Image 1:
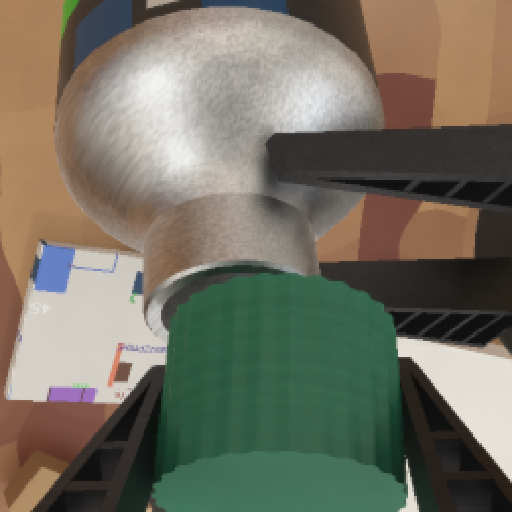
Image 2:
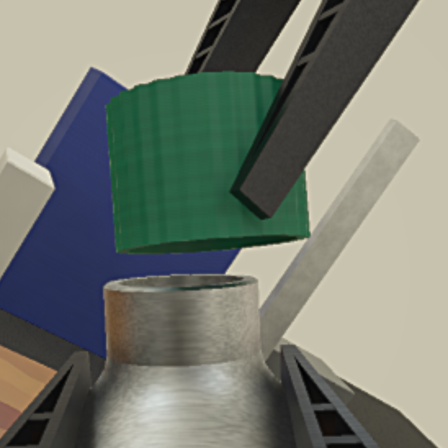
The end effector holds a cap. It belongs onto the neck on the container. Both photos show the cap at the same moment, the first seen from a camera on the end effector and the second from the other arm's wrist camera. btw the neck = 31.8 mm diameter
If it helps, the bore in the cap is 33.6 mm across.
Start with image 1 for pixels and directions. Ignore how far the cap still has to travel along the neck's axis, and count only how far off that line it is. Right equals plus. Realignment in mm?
-7.8 mm
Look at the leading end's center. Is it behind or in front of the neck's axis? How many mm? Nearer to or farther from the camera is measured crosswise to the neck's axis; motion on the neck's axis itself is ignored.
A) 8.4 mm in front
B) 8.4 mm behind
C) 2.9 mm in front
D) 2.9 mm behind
C
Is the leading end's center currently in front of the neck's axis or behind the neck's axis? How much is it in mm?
2.9 mm in front
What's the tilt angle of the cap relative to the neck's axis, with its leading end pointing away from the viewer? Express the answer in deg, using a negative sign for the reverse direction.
1
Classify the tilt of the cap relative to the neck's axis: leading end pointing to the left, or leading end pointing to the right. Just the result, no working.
right
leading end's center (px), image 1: (282, 337)
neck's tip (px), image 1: (234, 314)
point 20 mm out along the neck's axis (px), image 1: (242, 420)
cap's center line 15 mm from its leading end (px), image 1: (280, 419)
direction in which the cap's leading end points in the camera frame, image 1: [0.02, -0.83, 0.56]
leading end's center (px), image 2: (212, 245)
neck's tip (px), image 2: (181, 280)
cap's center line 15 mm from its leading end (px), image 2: (206, 169)
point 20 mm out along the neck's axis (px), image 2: (177, 182)
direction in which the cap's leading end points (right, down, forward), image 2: [0.08, 1.00, -0.03]
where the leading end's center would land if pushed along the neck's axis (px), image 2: (214, 281)
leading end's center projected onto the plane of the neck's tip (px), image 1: (278, 301)
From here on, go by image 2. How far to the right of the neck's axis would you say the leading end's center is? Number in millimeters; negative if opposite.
6.6
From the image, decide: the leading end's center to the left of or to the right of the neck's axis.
right
